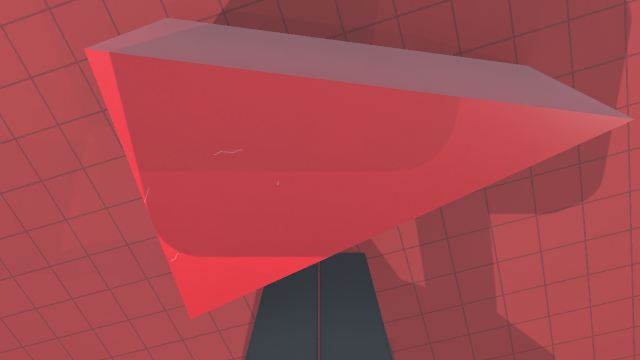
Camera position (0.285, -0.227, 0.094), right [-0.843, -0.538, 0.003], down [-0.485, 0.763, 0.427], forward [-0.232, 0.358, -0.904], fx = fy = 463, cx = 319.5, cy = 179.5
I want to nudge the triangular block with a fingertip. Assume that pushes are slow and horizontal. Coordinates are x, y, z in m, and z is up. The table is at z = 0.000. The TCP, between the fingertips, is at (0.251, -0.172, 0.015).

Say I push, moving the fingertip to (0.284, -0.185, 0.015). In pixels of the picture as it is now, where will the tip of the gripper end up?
(206, 172)

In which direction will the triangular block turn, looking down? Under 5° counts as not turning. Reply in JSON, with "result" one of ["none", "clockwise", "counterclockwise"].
{"result": "clockwise"}
